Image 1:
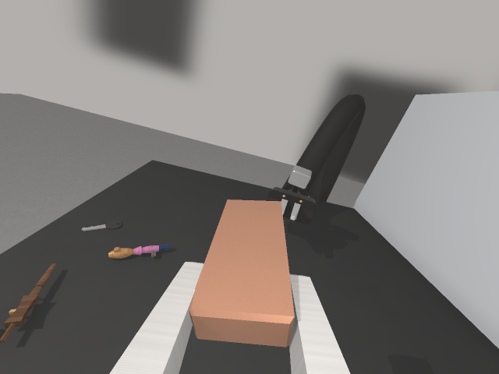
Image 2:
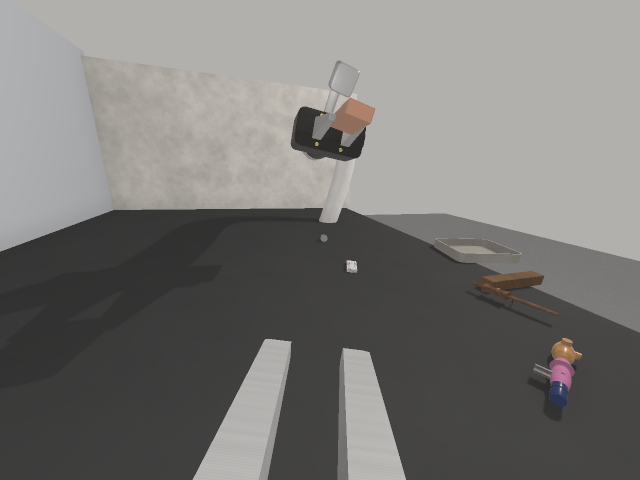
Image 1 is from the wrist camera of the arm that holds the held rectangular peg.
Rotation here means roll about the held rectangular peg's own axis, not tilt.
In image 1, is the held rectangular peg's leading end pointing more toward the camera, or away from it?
away
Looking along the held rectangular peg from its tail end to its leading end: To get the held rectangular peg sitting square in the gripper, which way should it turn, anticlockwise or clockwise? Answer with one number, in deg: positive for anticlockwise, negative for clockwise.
-6.0
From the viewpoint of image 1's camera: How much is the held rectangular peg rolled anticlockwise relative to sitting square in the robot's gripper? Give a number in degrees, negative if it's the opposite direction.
6.0
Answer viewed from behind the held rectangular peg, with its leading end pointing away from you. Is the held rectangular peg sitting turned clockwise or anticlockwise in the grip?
anticlockwise
